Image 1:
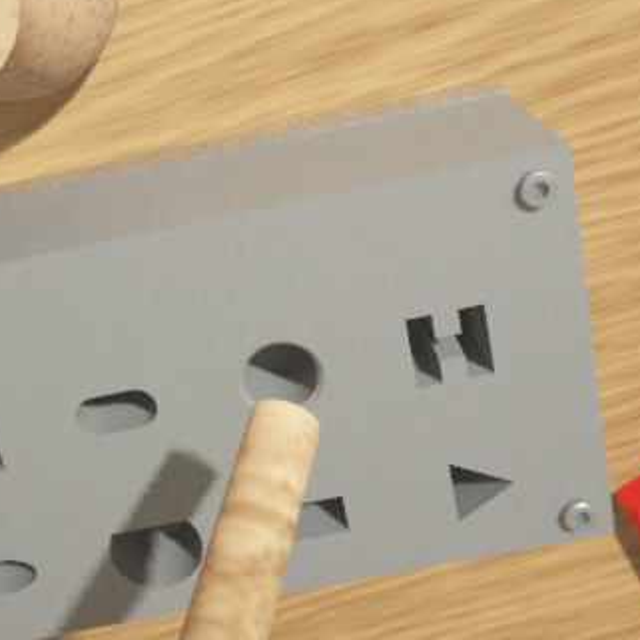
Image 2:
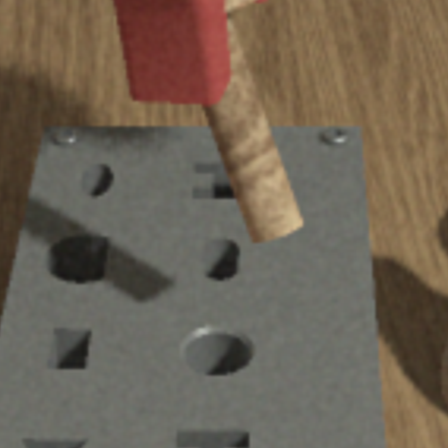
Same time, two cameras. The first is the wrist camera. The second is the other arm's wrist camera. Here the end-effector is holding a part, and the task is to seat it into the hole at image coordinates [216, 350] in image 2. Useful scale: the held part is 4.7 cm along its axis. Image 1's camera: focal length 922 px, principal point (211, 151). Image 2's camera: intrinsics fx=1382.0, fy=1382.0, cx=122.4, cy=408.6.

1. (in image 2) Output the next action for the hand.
Tilt the part's rear end 20 degrees right and 25 degrees toward the camera, pivoting on its tip. Shift the part 10.2 mm left. Then push it straight in.
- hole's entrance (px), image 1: (281, 380)
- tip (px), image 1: (285, 421)
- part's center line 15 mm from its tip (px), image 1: (252, 534)
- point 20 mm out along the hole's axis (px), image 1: (292, 458)
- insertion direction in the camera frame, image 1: [0.00, -0.29, 0.96]
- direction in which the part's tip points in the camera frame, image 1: [0.30, -0.66, 0.69]
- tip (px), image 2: (277, 232)
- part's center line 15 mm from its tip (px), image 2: (246, 145)
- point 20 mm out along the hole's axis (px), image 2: (215, 261)
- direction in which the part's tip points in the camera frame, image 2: [0.36, 0.89, 0.28]
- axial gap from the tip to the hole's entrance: 26.5 mm
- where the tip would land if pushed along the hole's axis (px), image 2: (274, 353)
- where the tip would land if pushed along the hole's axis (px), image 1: (271, 321)
